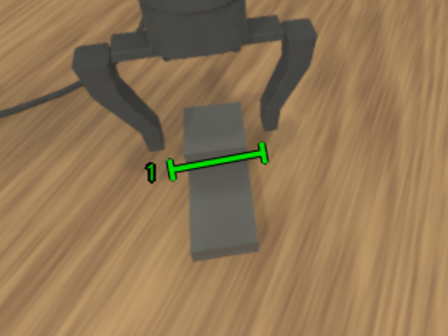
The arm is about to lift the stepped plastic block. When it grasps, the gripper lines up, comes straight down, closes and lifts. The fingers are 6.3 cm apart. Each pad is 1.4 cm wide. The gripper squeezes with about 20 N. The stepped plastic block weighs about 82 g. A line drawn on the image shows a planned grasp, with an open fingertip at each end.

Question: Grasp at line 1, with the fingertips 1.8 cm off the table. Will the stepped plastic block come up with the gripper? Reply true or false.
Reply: true
